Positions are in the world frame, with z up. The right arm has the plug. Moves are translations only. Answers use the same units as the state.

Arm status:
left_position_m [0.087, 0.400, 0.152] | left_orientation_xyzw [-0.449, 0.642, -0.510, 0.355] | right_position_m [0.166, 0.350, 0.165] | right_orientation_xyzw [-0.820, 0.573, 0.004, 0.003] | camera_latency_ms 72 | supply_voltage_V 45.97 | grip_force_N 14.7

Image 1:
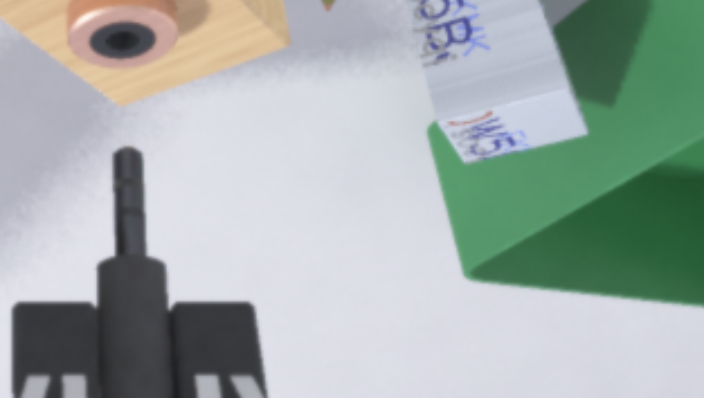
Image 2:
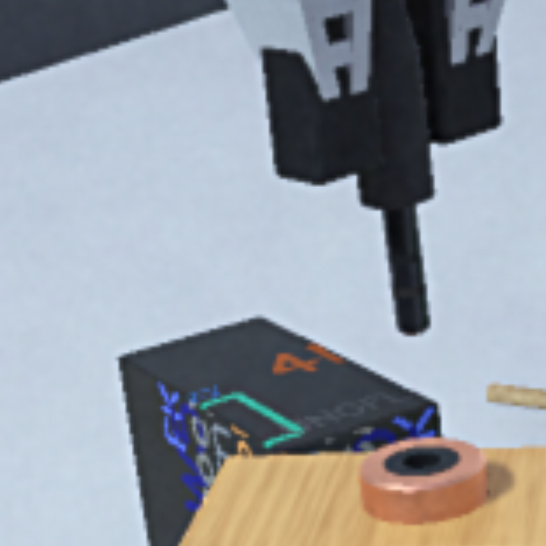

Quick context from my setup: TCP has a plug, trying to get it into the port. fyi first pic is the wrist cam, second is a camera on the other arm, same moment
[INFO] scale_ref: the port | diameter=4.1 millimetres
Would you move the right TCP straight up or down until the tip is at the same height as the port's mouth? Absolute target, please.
[0.166, 0.350, 0.150]

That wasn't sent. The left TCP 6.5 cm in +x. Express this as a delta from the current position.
[0.065, 0.000, 0.000]

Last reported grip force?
14.7 N
